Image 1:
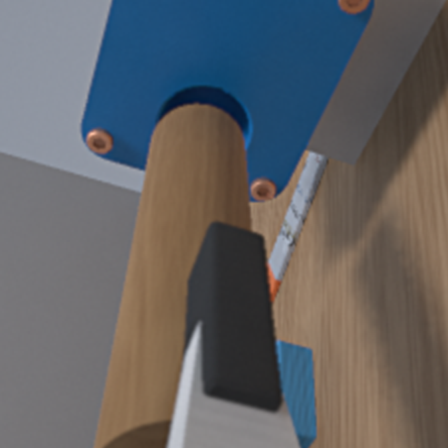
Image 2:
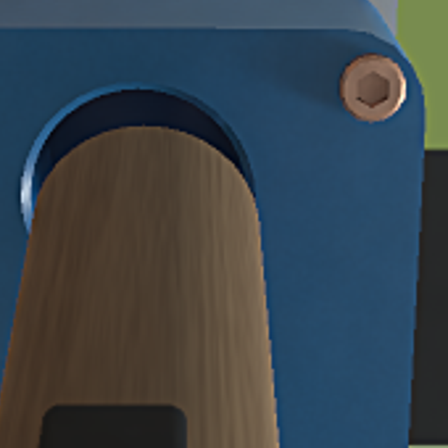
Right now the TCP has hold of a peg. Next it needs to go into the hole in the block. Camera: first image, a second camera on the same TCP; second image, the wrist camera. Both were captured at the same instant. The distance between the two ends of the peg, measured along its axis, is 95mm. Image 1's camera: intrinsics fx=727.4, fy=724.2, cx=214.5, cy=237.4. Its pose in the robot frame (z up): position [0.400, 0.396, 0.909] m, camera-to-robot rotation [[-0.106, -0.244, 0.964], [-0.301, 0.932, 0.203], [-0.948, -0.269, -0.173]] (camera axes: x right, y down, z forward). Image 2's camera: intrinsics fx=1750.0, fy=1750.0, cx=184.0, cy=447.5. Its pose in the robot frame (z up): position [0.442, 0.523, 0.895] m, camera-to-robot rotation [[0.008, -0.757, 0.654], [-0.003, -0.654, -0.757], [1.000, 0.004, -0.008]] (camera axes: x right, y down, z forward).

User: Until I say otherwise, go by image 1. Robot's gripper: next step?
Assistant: Swing the peg's back end 9 degrees away from the camera, pivoting on its tip. Shift the peg 0.9 mm right and 0.9 mm away from the camera. Then push it straight in.
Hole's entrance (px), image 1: [203, 128]
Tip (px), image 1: [197, 149]
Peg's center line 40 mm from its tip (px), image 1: [193, 240]
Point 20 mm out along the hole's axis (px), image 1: [199, 176]
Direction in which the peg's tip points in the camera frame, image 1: [0.00, -0.52, 0.86]
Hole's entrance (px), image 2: [138, 199]
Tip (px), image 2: [145, 234]
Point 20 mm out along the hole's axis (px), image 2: [130, 255]
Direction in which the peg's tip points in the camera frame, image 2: [0.00, -0.52, 0.86]
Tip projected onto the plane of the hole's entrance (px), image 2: [148, 205]
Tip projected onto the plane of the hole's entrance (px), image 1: [200, 125]
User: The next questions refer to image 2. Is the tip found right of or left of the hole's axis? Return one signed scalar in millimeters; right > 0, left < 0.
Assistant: 1.1
